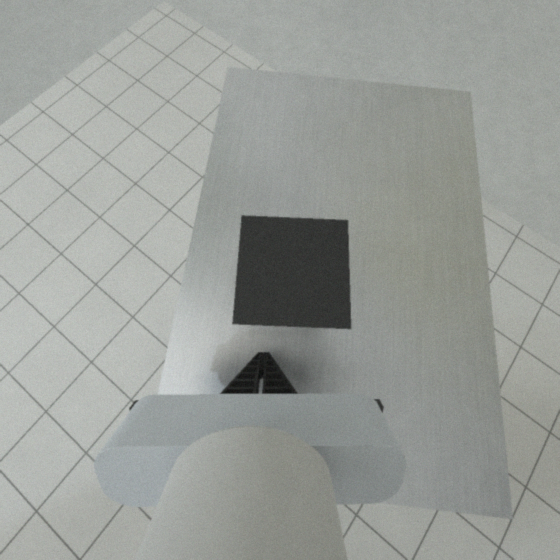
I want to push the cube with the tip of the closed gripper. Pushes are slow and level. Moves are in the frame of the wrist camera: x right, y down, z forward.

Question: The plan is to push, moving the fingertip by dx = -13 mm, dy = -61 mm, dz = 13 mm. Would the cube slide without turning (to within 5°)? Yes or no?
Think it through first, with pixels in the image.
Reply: The push goes from (263, 356) to (248, 277).
In the image, it goes mostly up.
The center of mass is at (290, 280). Projected to the push's height, it's at (288, 287).
The push's line passes left of the center of mass.
Pushing up, left of the center of mass, turns it clockwise.
Answer: No
